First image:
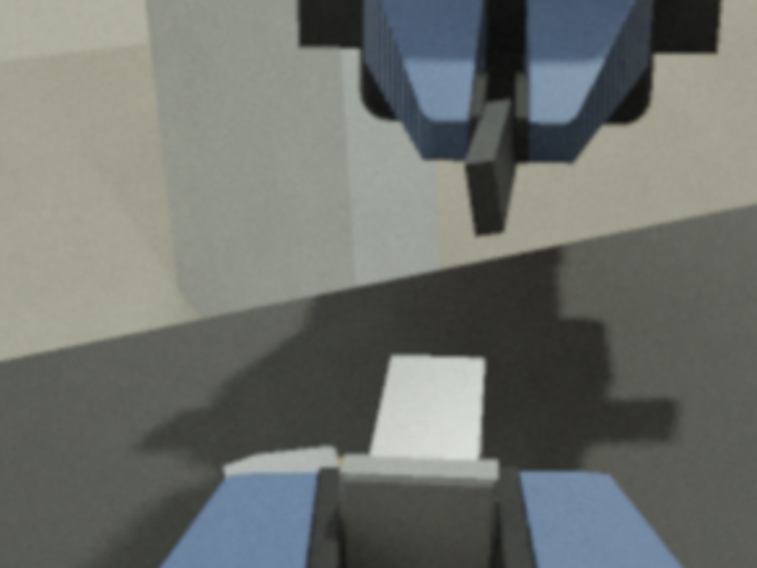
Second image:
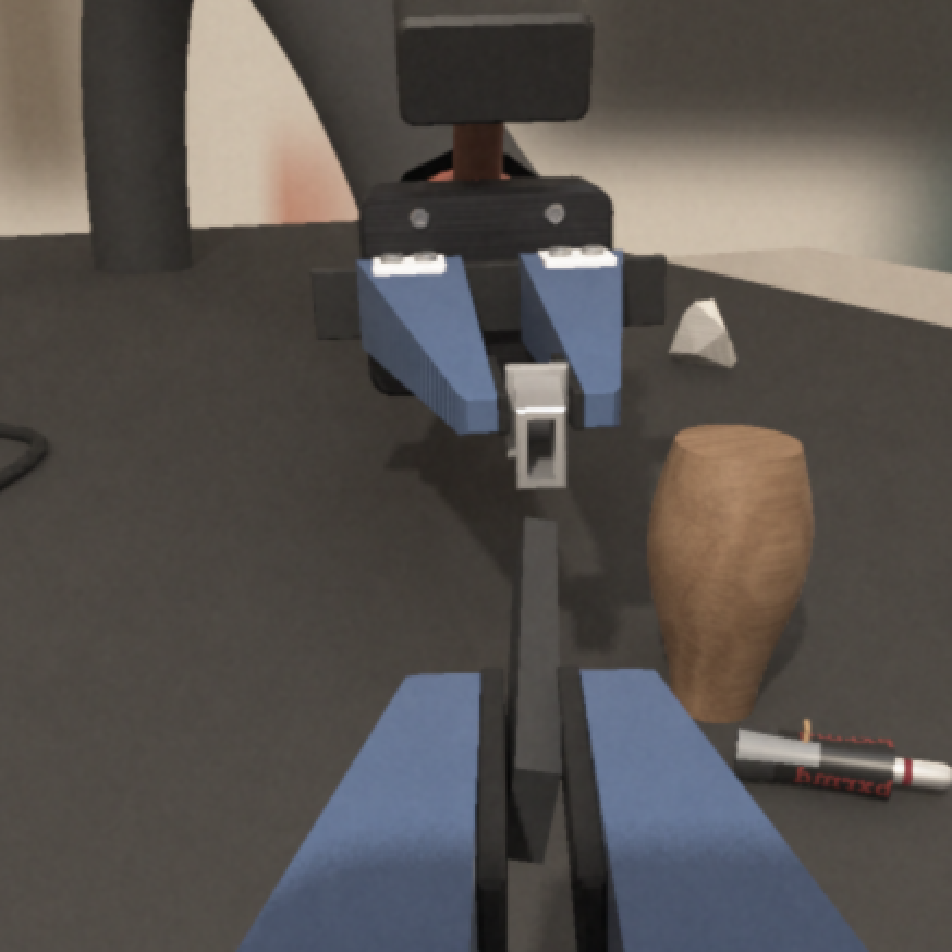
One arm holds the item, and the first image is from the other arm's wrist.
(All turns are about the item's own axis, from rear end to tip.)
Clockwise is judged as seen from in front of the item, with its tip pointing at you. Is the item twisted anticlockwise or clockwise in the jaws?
Anticlockwise
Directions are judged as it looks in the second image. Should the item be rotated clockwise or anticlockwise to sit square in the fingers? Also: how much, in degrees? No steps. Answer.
Anticlockwise, 10°
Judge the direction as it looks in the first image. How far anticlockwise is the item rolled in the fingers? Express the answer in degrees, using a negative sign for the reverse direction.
10
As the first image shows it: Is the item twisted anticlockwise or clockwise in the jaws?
Anticlockwise
